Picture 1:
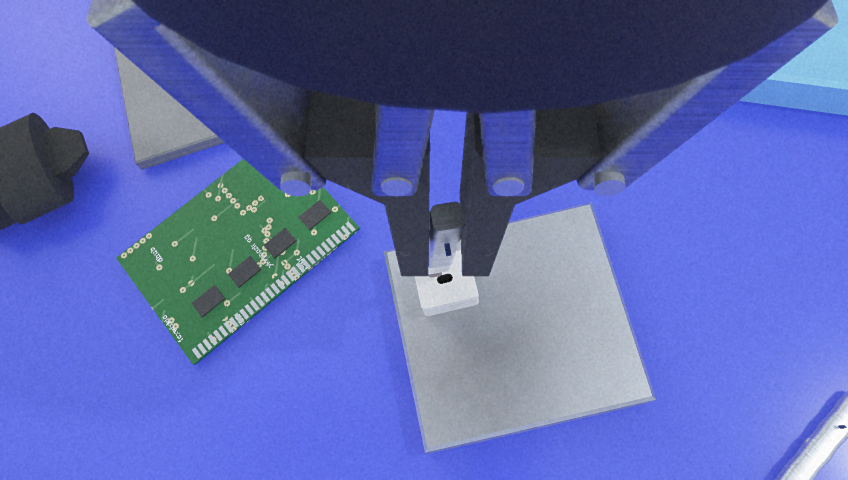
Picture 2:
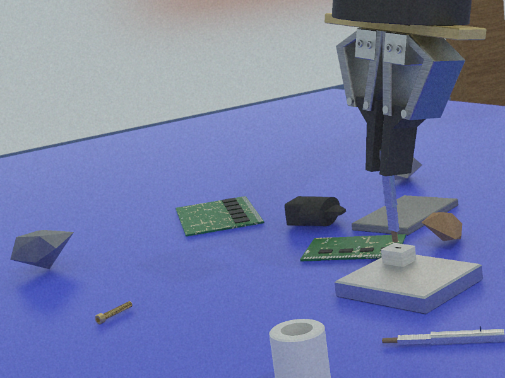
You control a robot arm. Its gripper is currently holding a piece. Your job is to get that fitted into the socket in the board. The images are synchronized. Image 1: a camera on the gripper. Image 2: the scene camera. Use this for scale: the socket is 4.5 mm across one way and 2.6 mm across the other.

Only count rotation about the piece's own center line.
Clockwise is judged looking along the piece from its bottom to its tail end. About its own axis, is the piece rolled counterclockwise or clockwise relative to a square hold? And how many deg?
Clockwise, 10°
